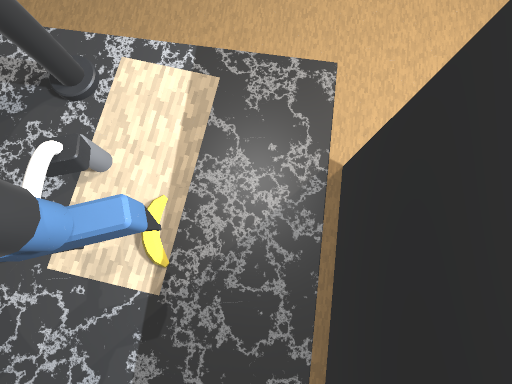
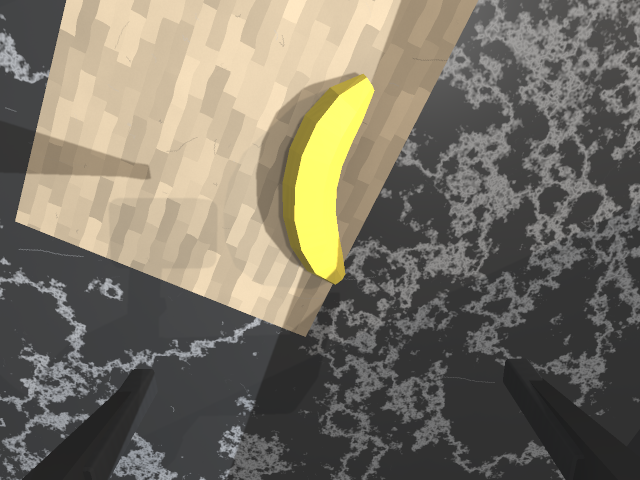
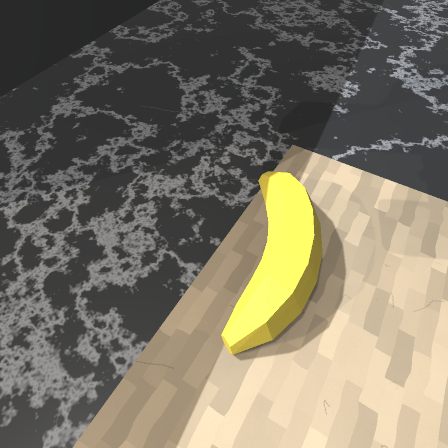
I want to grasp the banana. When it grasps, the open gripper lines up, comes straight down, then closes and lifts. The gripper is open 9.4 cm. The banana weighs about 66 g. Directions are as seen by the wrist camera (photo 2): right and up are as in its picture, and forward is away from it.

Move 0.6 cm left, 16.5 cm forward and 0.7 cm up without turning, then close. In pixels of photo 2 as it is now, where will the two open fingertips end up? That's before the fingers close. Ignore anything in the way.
(243, 286) and (384, 282)

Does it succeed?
No.

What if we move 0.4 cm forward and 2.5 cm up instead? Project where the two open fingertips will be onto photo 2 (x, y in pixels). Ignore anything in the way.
(161, 286) and (497, 276)

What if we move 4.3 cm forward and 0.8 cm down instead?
(201, 363) and (452, 356)

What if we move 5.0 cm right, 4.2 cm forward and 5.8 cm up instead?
(333, 187) and (587, 179)

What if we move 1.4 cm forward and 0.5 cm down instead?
(174, 379) and (482, 371)

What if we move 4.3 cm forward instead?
(201, 341) and (452, 334)

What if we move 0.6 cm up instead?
(156, 357) and (503, 347)
